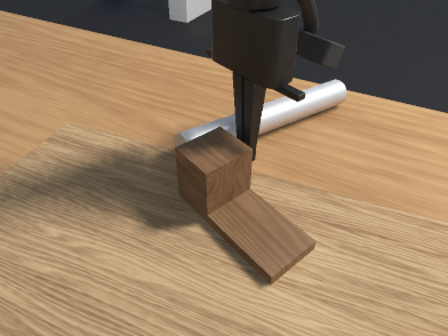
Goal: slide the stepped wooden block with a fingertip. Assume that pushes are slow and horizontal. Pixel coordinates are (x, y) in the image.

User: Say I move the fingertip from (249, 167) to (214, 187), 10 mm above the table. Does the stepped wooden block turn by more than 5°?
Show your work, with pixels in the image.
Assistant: In the image, it goes mostly left.
The center of mass is at (223, 185). Projected to the push's height, it's at (223, 196).
The push's line passes above the center of mass.
Pushing left, above the center of mass, turns it counterclockwise.
Answer: Yes.
